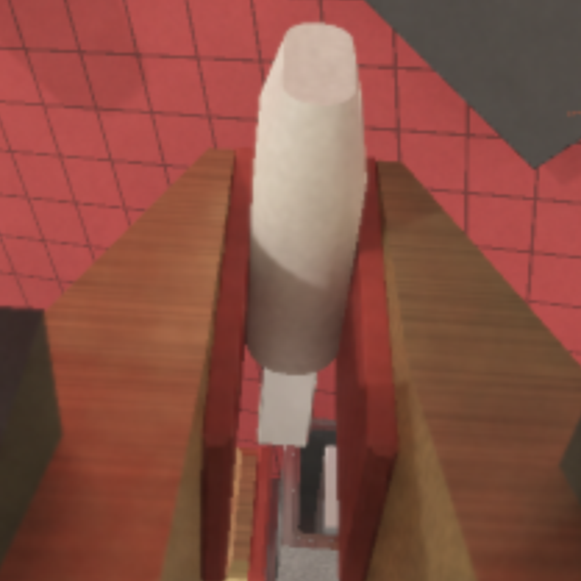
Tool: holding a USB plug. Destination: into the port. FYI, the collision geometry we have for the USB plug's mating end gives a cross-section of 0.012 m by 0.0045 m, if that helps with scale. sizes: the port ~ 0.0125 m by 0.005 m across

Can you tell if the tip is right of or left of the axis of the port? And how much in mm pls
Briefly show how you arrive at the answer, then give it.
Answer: Tip at (284, 392), port at (324, 479)
Gap along the axis ≈ 11.0 mm
Pushed straight in, it lands at (276, 462)
Its miss has a component of 49.3 px left
Scale that way ≈ 9.92 px/mm
Offset = 49.3 / 9.92 = 5.0 mm
=> 5.0 mm left
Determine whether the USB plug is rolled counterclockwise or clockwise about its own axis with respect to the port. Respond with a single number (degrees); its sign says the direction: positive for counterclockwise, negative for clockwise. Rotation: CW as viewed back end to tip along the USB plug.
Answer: 1
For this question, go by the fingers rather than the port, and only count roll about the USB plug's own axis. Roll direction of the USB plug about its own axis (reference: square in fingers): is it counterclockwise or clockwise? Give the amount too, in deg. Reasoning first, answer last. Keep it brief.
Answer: Across its tip, its midline runs from (260, 390) to (308, 393)
Square in the fingers, that would run from (260, 390) to (308, 393)
So it's rolled about 0°
=> 0°
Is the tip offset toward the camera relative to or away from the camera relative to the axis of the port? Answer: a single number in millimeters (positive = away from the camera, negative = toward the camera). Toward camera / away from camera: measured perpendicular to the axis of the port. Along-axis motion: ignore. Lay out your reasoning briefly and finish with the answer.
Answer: Tip at (284, 392), port at (324, 479)
Gap along the axis ≈ 11.0 mm
Pushed straight in, it lands at (276, 462)
Its miss has a component of 10.5 px away from the camera
Scale that way ≈ 8.22 px/mm
Offset = 10.5 / 8.22 = 1.3 mm
=> 1.3
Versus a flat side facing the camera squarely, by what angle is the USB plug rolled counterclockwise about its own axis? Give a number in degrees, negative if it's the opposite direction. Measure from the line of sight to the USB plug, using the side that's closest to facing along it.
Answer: 3
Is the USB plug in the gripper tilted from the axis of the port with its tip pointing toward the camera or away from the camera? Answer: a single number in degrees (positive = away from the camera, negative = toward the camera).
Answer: 3
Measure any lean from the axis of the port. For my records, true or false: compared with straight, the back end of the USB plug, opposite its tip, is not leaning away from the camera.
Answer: True
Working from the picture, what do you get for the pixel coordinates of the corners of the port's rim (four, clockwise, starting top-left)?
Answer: (301, 428), (348, 432), (349, 536), (297, 533)
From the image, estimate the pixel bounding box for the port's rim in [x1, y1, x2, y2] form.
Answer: [297, 428, 349, 536]
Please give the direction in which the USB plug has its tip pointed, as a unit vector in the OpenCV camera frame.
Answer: [-0.07, 0.70, 0.71]
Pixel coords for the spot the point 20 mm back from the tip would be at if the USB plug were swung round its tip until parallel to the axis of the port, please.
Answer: (301, 226)
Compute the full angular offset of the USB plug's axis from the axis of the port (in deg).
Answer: 3
